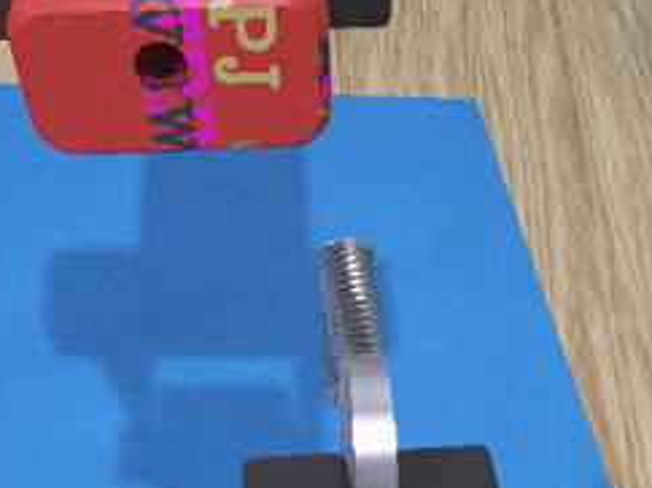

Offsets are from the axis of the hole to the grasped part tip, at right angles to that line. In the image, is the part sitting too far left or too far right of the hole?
Right

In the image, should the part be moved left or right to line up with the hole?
Left

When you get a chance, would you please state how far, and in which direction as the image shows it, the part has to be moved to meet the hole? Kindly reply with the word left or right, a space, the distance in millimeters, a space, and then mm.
left 20 mm

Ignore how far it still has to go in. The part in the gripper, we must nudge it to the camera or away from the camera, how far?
To the camera, 4 mm.

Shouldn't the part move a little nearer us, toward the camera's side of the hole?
Yes

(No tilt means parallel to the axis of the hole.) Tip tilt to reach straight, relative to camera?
12° away from the camera.
